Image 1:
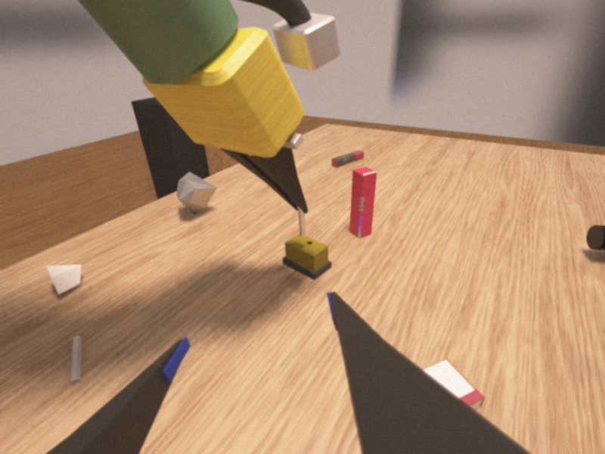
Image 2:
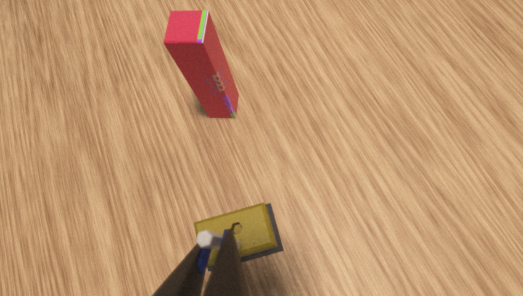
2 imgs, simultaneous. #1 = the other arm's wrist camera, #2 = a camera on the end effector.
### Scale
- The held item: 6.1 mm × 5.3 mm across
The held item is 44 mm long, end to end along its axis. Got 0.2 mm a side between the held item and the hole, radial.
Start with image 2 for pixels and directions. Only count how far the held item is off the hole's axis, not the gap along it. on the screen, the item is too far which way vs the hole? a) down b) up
a

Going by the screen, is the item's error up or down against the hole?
The error is down on the screen.

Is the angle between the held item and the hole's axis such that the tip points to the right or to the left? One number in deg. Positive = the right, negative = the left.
2

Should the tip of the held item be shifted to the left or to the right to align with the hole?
Left

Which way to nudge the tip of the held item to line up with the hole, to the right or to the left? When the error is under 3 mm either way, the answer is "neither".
neither

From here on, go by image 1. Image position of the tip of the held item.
x=302, y=235

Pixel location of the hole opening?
x=309, y=242

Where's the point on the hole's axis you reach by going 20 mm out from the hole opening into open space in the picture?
x=308, y=225

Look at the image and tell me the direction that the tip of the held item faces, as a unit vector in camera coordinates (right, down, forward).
[0.06, 0.88, 0.48]

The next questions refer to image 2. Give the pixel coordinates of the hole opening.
x=236, y=228

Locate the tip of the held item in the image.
x=234, y=244

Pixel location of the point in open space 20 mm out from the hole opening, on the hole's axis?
x=228, y=223

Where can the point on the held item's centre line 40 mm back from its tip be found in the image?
x=207, y=239

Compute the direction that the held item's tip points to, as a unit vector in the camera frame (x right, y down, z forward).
[0.15, 0.33, 0.93]

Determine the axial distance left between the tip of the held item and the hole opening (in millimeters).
13.3 mm

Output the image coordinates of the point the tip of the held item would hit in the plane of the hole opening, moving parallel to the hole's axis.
x=240, y=246

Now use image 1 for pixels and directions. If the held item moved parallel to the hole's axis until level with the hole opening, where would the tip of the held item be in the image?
x=303, y=246

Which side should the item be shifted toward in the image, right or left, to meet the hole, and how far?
Right, 6.2 mm

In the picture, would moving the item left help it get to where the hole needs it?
No
